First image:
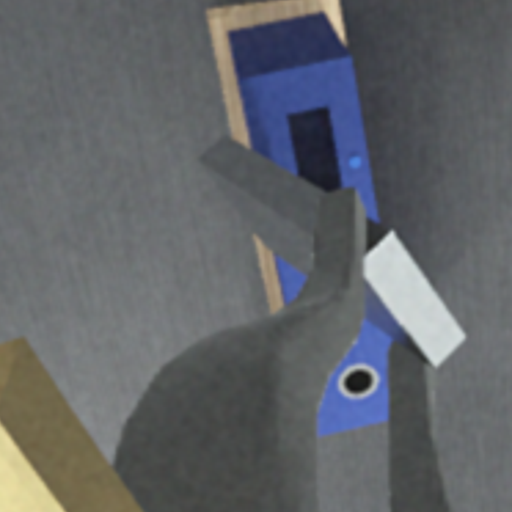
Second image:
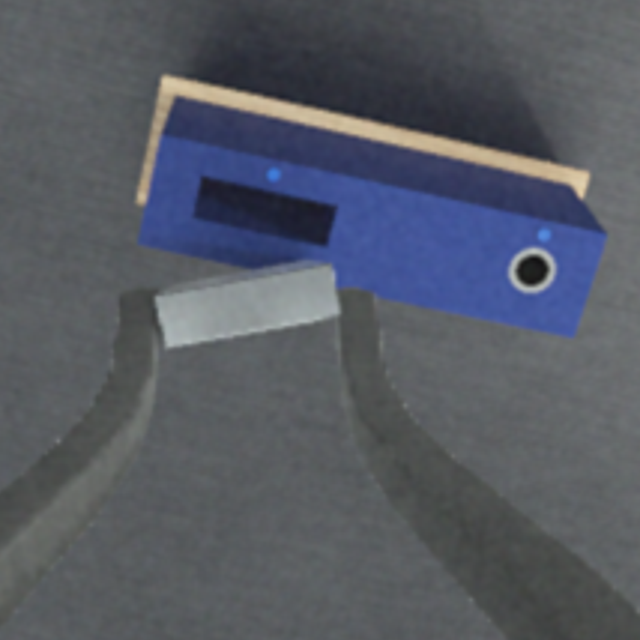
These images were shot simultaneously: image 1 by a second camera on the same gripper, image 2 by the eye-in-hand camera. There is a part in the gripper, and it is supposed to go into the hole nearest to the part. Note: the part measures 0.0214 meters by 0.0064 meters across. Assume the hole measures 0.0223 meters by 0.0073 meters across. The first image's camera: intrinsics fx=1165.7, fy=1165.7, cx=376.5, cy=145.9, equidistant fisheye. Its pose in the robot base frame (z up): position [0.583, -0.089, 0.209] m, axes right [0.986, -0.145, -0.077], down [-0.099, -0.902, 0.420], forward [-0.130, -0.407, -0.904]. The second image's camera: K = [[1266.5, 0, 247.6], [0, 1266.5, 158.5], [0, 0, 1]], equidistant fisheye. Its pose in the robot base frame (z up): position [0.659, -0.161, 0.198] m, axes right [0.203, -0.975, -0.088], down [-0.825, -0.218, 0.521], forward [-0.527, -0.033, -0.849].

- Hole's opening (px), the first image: [318, 169]
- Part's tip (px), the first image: [245, 191]
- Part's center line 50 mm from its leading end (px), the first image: [401, 294]
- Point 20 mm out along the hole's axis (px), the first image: [338, 219]
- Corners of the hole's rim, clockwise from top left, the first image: [286, 114], [328, 105], [349, 221], [308, 230]
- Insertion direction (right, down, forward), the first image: [-0.20, -0.38, 0.91]
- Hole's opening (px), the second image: [264, 211]
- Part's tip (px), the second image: [246, 291]
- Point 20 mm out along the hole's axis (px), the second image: [262, 255]
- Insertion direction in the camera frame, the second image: [0.03, -0.27, 0.96]
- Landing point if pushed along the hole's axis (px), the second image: [247, 286]
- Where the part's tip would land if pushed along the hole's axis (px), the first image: [244, 185]
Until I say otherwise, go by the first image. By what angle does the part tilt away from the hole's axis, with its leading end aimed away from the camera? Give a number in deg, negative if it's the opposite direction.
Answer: 0.8
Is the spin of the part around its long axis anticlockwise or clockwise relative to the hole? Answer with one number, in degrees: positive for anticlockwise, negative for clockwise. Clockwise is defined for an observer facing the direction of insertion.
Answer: 23.2
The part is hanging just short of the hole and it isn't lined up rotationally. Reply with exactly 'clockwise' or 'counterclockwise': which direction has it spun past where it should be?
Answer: counterclockwise
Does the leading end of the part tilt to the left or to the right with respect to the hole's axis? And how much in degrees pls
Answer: Left, 20.1 degrees
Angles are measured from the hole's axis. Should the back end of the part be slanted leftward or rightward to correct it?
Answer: It should be slanted leftward.
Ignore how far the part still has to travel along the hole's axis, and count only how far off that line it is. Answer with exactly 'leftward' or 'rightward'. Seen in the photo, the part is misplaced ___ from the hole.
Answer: leftward
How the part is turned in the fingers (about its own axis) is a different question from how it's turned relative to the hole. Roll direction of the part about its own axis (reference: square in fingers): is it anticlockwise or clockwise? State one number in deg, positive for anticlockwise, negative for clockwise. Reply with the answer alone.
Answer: 10.3
